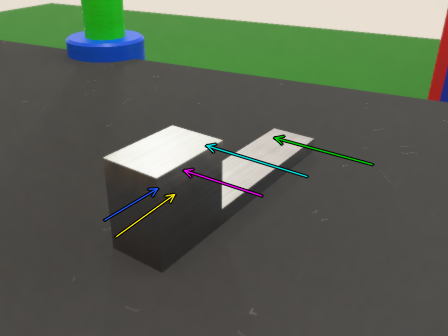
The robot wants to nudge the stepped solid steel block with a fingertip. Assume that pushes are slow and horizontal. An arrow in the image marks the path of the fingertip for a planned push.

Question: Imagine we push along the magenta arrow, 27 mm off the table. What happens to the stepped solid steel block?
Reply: It slides, and turns clockwise by about 15° (seen from above).
